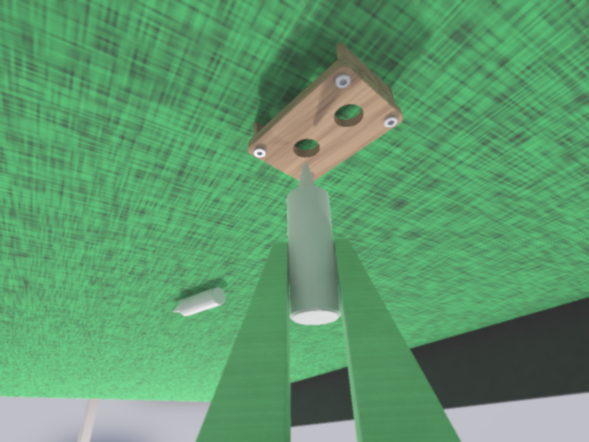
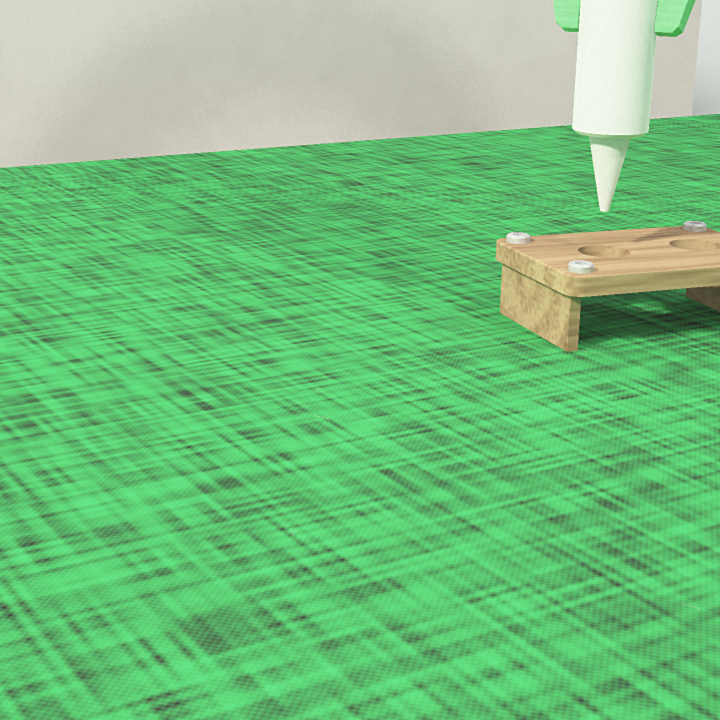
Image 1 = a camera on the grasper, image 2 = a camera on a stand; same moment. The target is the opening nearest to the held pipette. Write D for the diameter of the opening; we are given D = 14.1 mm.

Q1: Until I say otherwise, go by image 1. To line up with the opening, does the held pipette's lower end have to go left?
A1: no
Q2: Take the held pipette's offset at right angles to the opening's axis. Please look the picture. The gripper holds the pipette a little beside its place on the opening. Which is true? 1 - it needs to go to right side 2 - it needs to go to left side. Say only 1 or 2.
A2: 1
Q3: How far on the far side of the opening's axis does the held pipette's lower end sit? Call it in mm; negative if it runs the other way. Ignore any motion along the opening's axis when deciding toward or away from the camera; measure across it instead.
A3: -1
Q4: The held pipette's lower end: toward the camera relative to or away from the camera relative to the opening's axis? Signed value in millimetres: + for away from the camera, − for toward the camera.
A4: -1
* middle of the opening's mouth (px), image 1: (306, 148)
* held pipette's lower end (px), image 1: (305, 163)
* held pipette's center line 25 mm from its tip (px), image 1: (308, 204)
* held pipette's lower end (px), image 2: (604, 210)
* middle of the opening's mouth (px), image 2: (604, 251)
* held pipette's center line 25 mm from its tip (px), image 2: (611, 116)
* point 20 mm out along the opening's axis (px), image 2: (609, 177)
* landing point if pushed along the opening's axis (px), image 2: (601, 250)
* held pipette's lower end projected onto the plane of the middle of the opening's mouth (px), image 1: (304, 147)
